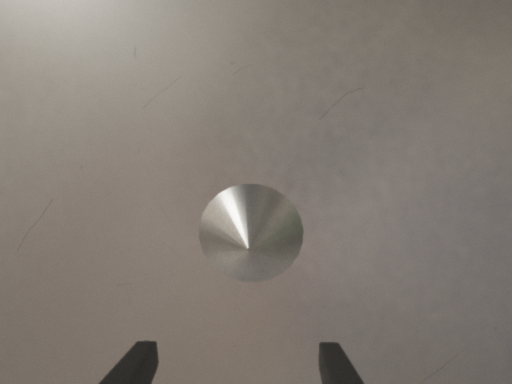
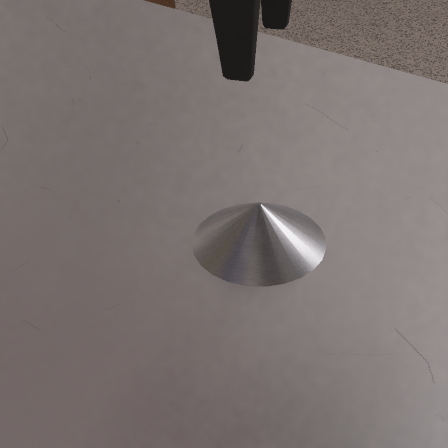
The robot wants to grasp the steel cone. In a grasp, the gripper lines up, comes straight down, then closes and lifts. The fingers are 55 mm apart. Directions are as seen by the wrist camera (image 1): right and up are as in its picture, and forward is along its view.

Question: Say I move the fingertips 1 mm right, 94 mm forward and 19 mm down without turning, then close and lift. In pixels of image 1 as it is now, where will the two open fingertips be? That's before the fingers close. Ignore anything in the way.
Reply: (206, 303) and (289, 303)

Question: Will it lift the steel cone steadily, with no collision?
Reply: No.
